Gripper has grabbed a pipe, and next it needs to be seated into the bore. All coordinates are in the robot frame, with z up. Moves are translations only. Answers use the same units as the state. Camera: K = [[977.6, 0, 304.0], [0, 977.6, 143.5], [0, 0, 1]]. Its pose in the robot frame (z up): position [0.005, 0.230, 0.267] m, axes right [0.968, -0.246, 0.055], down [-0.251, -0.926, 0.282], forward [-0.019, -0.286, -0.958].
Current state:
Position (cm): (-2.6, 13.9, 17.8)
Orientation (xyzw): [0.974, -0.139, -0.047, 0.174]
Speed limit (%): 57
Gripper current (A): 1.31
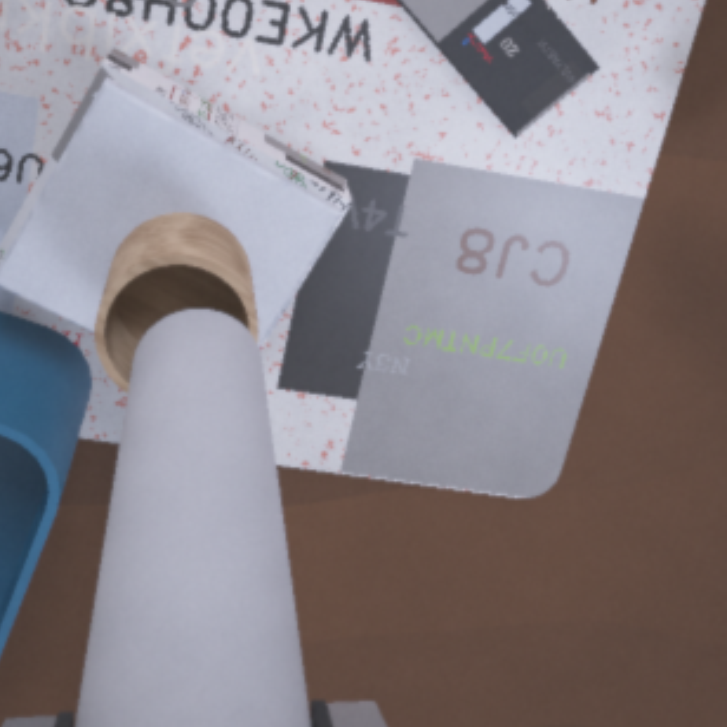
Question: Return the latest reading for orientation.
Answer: [0.974, -0.139, -0.047, 0.174]
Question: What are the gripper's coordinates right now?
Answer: (-2.6, 13.9, 17.8)
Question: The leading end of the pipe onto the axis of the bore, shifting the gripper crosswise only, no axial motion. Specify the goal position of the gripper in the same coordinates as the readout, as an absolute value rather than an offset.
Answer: (-2.8, 14.7, 17.8)
